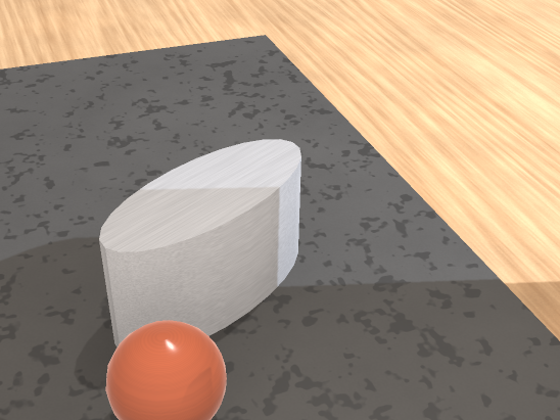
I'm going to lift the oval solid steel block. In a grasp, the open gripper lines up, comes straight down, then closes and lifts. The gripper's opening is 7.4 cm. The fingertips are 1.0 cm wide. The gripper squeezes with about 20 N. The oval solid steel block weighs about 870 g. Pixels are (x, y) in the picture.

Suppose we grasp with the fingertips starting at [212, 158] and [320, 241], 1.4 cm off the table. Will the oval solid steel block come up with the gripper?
No.
